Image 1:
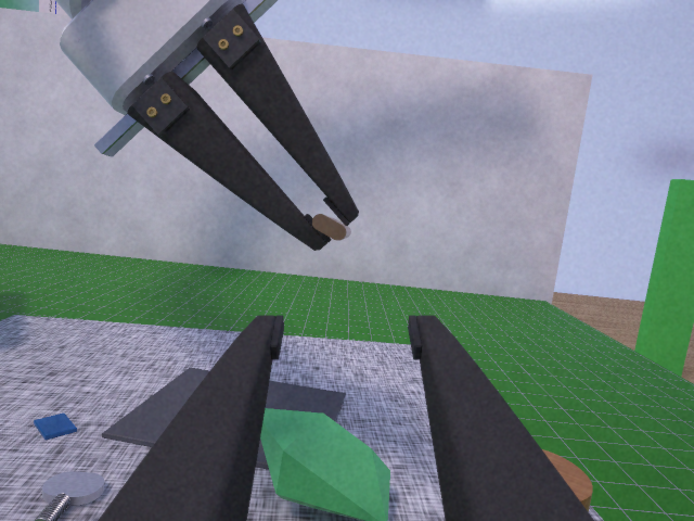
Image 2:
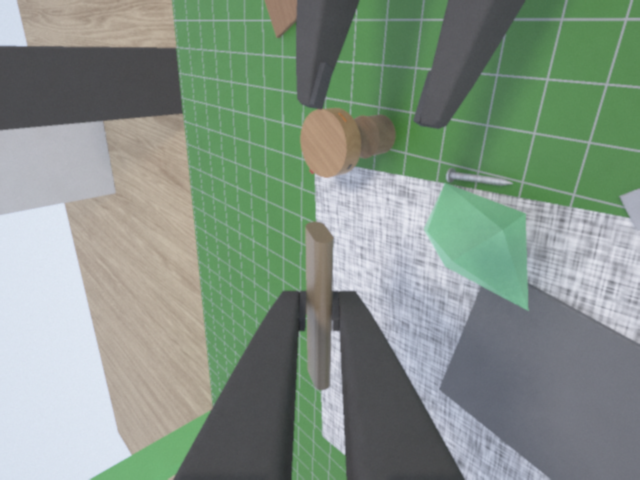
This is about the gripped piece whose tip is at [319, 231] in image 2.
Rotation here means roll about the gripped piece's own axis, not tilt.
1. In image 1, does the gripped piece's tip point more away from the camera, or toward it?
toward

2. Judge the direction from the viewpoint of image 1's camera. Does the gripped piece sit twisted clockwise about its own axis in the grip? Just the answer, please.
no
